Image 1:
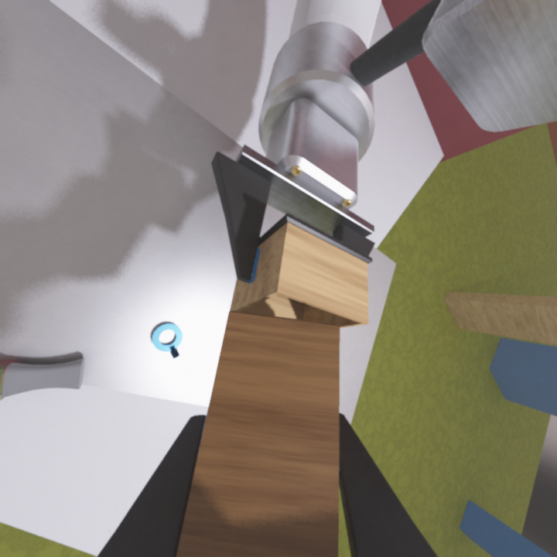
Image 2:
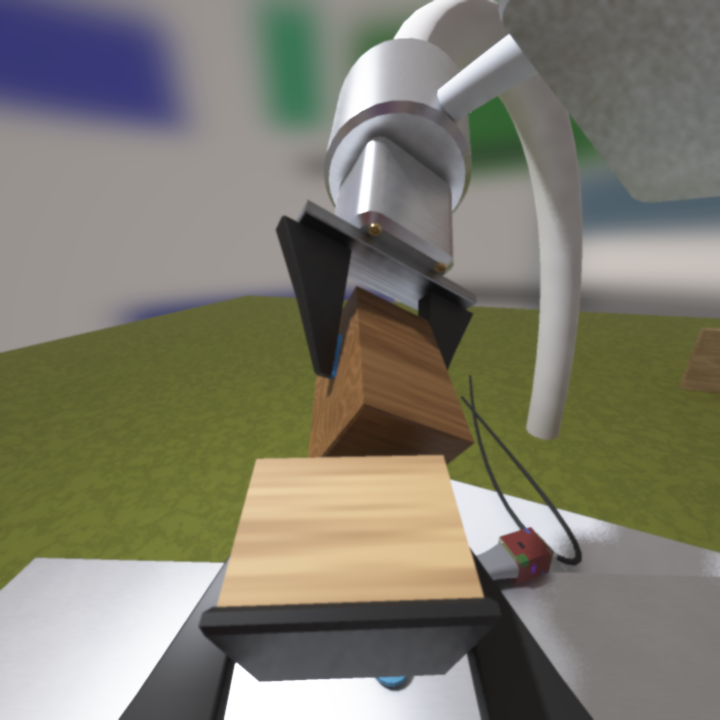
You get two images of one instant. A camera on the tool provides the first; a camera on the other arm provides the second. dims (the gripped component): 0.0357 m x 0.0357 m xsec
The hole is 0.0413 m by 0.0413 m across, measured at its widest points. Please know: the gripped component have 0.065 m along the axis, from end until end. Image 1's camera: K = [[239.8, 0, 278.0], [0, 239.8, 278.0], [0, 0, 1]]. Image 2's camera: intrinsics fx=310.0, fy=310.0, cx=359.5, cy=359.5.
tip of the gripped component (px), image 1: (280, 329)
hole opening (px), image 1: (293, 318)
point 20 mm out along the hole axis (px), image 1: (287, 365)
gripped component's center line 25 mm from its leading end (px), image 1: (272, 401)
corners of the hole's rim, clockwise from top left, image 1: (233, 313), (278, 294), (362, 323), (302, 332)
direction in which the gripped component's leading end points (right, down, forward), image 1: [0.12, -0.90, 0.43]
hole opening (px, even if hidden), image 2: (351, 504)
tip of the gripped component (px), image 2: (387, 461)
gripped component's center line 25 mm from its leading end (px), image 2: (379, 398)
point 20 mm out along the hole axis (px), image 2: (350, 445)
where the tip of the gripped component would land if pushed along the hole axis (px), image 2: (390, 488)
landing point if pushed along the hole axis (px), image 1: (283, 308)
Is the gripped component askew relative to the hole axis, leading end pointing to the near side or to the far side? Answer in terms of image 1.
far side
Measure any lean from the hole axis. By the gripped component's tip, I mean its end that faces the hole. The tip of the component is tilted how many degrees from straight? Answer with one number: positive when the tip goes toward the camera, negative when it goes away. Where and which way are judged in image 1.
-2°
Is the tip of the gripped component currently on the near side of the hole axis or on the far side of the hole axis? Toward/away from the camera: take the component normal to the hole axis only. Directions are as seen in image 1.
near side
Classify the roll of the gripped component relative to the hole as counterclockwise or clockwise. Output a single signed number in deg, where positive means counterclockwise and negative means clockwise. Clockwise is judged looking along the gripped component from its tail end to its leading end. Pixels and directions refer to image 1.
28
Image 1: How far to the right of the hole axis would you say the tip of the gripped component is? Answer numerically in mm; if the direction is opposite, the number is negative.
-4.7
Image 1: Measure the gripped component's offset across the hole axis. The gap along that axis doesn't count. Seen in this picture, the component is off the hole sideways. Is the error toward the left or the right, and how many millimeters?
Toward the left, 4.7 mm
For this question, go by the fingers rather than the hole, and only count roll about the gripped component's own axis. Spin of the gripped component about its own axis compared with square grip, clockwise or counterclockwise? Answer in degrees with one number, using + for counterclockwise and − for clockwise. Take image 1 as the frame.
-2
